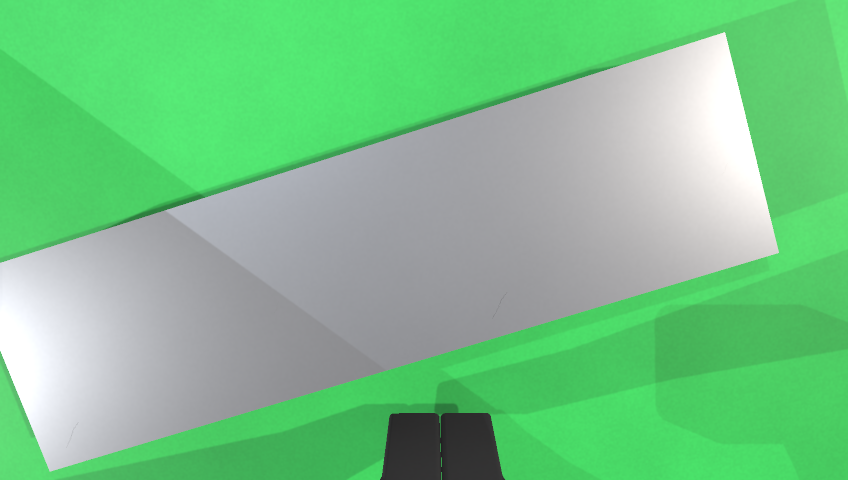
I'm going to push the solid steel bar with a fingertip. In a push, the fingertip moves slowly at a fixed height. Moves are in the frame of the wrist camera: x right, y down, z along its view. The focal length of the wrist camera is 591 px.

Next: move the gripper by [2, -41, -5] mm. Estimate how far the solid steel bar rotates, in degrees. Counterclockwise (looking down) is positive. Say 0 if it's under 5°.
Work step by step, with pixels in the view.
The push goes from [440, 427] to [449, 234].
In the view, it goes mostly up.
The center of mass is at [375, 254].
The push's line passes right of the center of mass.
Pushing up, right of the center of mass, turns it counterclockwise.
Answer: 16
